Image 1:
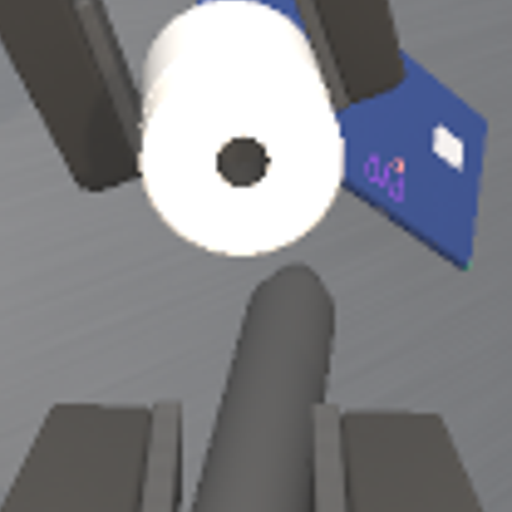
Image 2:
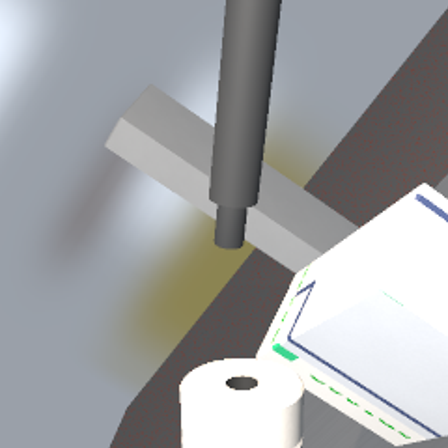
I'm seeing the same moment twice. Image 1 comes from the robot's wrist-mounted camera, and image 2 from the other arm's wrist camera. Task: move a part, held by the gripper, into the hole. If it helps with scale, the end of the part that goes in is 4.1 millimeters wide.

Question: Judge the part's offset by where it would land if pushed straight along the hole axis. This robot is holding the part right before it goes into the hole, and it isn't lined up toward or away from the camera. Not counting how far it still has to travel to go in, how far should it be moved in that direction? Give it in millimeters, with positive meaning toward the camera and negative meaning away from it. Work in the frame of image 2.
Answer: +5 mm
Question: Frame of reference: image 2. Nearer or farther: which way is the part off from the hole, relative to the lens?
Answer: Farther
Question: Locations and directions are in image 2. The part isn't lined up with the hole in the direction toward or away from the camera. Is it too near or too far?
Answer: Too far
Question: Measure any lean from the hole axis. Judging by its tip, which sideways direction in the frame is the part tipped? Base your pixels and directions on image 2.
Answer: Left
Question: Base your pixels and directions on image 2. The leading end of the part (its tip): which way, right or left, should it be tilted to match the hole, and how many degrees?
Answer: Right, 6°
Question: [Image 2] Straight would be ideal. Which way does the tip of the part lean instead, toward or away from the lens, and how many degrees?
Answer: Away from the lens, 7°
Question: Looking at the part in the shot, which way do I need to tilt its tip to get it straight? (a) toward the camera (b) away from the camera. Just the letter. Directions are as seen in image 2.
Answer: a
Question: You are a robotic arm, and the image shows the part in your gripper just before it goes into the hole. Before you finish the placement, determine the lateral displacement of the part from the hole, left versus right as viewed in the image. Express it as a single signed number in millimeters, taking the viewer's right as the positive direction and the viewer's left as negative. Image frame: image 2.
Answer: -2 mm
